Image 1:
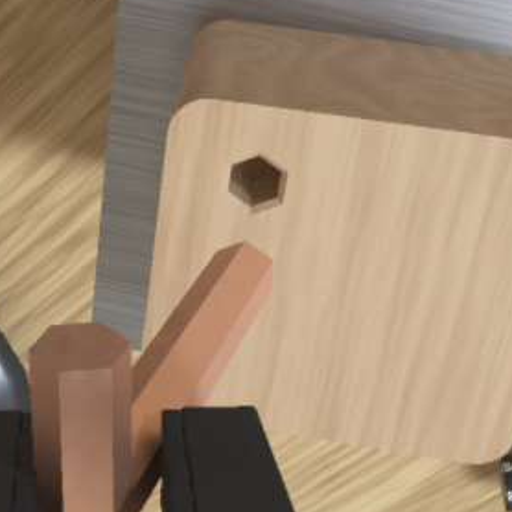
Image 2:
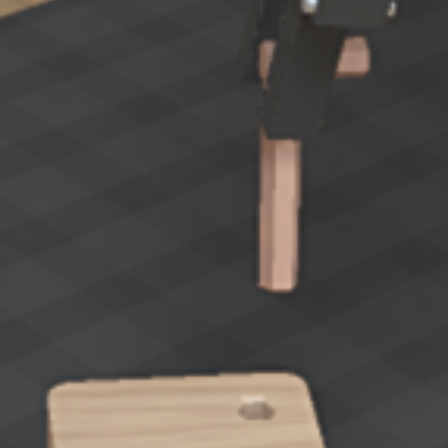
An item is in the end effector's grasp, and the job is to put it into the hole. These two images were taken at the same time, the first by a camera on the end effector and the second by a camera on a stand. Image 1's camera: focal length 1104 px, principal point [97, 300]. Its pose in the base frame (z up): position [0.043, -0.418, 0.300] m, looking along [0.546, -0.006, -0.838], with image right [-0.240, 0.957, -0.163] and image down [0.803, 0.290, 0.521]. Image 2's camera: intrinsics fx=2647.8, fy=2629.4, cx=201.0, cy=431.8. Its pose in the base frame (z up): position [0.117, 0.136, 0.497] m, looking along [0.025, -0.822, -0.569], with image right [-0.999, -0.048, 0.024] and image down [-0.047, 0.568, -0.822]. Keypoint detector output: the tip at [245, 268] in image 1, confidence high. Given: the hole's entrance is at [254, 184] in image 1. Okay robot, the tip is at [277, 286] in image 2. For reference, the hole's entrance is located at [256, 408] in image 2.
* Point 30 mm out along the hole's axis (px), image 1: [244, 275]
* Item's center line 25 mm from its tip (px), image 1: [185, 360]
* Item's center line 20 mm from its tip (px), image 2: [279, 205]
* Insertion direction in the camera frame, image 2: [-0.02, 0.82, 0.57]
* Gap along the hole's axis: 34.8 mm
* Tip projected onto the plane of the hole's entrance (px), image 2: [272, 406]
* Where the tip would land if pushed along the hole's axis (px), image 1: [256, 162]
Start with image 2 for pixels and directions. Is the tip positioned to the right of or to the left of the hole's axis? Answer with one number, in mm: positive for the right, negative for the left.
+3.8
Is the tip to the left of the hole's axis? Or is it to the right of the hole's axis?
Right
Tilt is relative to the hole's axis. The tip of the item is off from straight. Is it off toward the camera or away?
toward
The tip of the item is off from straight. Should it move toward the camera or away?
away
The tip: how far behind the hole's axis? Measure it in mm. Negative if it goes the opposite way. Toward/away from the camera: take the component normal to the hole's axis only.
+0.9
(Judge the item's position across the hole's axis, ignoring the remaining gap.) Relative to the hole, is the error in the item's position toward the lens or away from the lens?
Away from the lens
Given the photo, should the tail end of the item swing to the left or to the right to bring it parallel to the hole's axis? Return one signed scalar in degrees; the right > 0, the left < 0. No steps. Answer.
+1
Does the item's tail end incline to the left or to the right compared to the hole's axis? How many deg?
1 degree left
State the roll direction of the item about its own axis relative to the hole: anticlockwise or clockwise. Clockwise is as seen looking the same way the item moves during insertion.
Anticlockwise
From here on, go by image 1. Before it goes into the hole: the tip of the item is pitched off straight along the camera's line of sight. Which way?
Away from the lens
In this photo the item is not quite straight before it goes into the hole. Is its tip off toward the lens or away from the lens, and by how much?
Away from the lens, 2°
